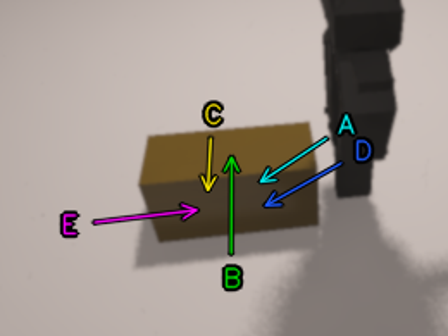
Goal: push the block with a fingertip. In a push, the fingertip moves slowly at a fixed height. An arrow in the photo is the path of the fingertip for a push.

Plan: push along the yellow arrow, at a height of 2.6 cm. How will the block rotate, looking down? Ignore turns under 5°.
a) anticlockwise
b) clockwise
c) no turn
a
